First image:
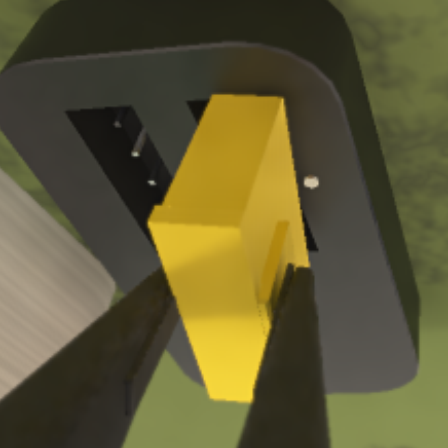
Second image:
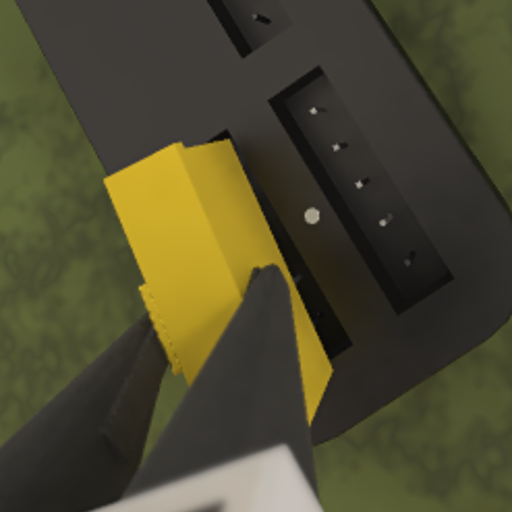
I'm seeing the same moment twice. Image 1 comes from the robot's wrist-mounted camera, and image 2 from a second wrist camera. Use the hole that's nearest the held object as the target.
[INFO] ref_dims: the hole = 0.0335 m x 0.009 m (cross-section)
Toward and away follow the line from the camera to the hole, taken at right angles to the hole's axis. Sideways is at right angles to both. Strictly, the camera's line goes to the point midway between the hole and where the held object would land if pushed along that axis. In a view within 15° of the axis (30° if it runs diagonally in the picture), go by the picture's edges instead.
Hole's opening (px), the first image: [259, 183]
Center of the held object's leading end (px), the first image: [266, 186]
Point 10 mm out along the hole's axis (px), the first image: [242, 251]
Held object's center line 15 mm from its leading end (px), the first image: [233, 290]
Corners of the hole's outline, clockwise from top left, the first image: [185, 100], [256, 95], [319, 251], [261, 254]
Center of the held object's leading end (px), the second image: [252, 264]
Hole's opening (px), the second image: [260, 250]
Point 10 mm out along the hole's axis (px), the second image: [233, 266]
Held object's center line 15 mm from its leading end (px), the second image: [214, 297]
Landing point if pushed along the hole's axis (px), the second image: [255, 262]
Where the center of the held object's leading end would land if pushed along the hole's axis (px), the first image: [268, 178]
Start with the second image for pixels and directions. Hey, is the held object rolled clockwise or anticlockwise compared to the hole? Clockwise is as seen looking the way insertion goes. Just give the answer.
Clockwise
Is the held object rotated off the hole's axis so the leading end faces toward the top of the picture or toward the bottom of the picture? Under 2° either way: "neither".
Up
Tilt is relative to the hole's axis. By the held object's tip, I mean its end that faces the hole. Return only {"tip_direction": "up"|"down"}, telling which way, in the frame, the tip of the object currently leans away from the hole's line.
{"tip_direction": "up"}
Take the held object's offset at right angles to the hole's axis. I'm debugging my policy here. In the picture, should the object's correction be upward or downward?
Upward
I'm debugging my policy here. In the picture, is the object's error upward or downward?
Downward
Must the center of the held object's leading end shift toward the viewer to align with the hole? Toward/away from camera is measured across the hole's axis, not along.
Yes
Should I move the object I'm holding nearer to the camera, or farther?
I should move it nearer.
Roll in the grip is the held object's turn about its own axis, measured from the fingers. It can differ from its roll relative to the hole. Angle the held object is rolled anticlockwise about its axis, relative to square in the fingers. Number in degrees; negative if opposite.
5
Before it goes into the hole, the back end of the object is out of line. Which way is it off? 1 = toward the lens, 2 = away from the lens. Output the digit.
1
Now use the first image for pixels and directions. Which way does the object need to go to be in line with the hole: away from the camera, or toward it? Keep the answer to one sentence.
It needs to go away from the camera.
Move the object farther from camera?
Yes
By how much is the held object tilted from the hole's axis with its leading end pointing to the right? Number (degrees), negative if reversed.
3
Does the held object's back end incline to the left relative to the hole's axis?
Yes
